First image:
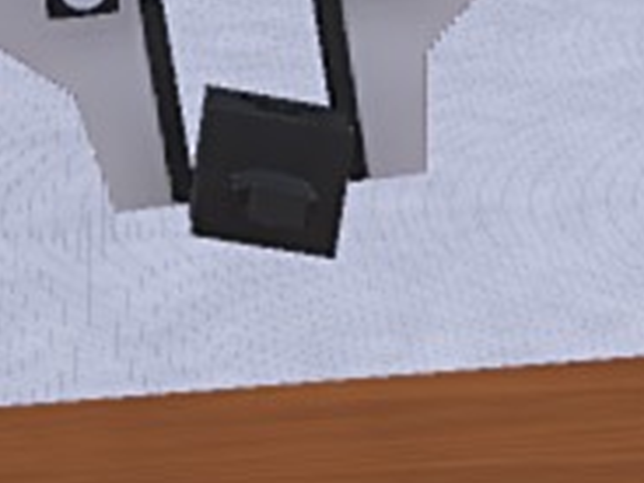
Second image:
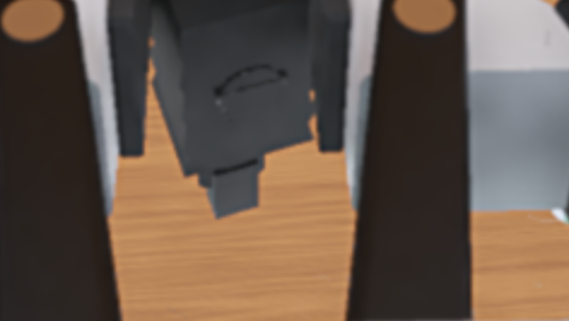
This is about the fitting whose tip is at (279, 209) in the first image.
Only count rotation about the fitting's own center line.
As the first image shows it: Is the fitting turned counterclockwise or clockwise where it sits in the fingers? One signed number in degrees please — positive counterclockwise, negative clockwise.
-18
